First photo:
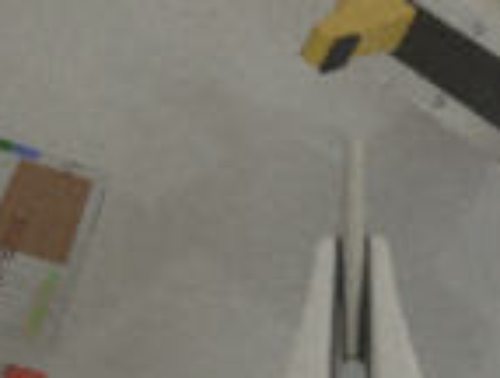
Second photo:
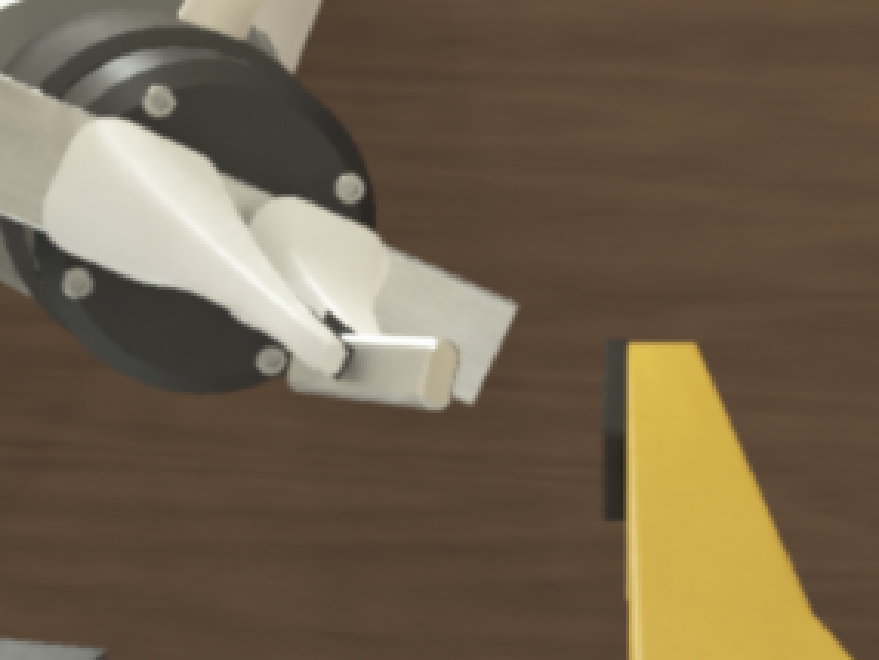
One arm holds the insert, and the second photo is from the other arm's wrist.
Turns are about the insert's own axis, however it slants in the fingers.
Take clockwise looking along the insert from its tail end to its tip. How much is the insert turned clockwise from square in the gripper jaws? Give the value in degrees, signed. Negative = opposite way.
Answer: 9
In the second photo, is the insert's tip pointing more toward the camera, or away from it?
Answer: Toward
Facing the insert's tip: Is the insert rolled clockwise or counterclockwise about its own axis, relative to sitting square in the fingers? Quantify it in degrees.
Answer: 9 degrees counterclockwise
